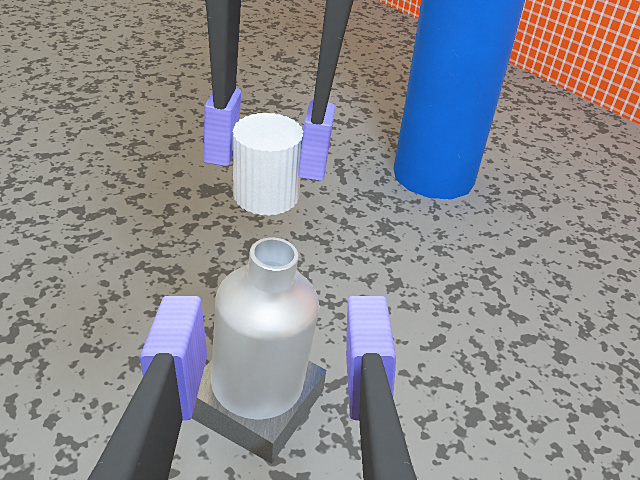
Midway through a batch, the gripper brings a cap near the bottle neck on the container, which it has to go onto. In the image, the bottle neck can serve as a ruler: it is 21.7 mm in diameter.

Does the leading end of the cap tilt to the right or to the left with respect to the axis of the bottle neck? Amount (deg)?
4° right
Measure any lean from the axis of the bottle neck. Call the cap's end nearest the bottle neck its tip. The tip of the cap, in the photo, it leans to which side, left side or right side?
right
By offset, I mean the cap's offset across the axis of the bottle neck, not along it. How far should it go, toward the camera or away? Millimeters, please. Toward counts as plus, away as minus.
+2 mm
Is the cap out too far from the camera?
Yes
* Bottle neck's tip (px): [274, 252]
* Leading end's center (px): [266, 194]
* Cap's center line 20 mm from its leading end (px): [267, 153]
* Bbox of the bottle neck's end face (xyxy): [250, 237, 297, 269]
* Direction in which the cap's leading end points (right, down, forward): [-0.08, 0.74, 0.66]
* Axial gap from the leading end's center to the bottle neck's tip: 30 mm
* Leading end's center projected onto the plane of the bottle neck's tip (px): [260, 248]
